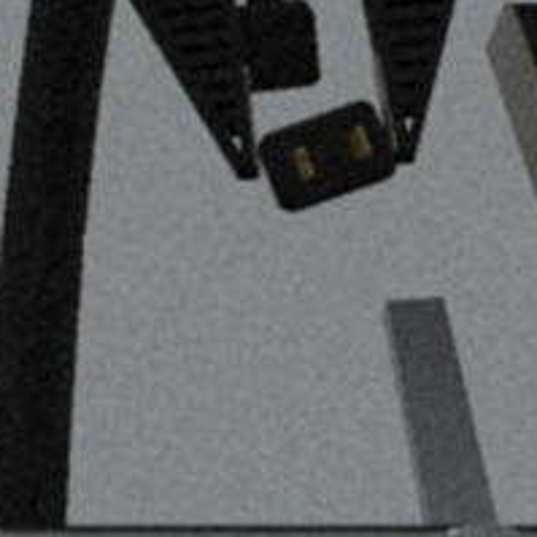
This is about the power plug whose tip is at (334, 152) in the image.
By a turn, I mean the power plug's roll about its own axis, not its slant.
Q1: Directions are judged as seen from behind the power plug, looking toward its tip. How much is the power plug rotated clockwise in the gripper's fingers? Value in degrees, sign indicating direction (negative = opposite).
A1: 14.1
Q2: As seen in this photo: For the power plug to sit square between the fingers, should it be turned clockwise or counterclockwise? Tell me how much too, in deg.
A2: Clockwise, 14.1°
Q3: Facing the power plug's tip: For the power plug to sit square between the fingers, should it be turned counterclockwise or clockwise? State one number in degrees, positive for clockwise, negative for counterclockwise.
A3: 14.1
